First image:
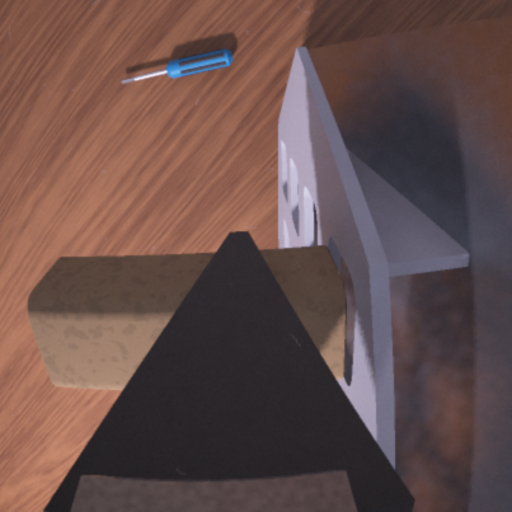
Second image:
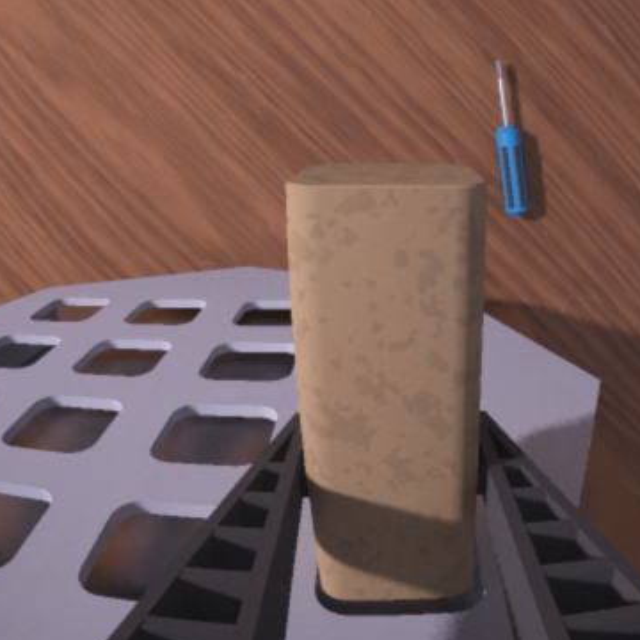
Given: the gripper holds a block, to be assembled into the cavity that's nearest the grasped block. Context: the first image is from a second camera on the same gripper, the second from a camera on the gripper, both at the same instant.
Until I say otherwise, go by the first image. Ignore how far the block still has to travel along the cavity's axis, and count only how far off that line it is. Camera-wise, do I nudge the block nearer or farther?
nearer
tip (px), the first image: [334, 310]
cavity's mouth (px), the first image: [339, 310]
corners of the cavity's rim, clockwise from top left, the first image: [327, 229], [356, 285], [350, 397], [327, 326]
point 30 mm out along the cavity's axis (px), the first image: [222, 318]
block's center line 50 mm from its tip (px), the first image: [143, 321]
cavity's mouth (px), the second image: [398, 557]
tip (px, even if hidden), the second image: [395, 550]
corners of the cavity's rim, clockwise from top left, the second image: [323, 510], [469, 506], [491, 610], [311, 615]
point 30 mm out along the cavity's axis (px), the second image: [394, 434]
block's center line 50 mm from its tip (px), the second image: [388, 322]
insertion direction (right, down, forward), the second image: [-0.02, 0.97, 0.24]
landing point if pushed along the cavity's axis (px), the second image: [395, 554]
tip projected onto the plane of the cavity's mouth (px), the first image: [338, 310]
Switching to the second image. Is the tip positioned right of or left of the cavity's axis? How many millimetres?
left, 0.6 mm
